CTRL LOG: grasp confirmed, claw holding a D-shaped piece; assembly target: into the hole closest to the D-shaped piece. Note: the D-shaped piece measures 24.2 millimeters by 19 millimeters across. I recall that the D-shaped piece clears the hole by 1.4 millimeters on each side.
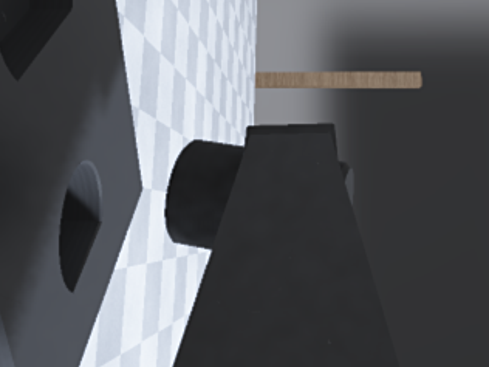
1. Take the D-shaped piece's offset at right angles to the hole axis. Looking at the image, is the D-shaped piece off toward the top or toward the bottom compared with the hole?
It's off toward the top of the image.
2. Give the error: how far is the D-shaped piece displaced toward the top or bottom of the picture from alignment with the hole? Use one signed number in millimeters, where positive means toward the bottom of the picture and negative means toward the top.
-7.9 mm
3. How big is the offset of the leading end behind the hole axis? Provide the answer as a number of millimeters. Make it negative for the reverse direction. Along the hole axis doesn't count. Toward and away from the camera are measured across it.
8.7
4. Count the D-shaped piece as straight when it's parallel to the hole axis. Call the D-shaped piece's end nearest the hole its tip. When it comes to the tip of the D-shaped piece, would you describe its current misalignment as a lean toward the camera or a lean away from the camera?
Away
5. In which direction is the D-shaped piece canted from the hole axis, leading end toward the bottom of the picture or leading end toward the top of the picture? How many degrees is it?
up, 9°
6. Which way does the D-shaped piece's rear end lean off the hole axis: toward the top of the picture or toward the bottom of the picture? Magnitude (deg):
down, 9°
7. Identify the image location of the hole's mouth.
[82, 225]
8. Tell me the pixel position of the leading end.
[183, 190]
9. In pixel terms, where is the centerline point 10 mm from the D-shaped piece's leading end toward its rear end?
[223, 196]
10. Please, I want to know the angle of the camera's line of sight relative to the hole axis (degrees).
71°
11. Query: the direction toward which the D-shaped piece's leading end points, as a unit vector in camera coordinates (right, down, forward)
[-0.97, -0.10, 0.23]
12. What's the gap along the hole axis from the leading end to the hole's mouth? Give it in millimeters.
20.4 mm
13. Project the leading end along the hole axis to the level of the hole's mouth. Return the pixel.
[97, 189]
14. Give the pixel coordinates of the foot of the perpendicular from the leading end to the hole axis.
[173, 226]
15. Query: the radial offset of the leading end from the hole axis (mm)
11.7 mm
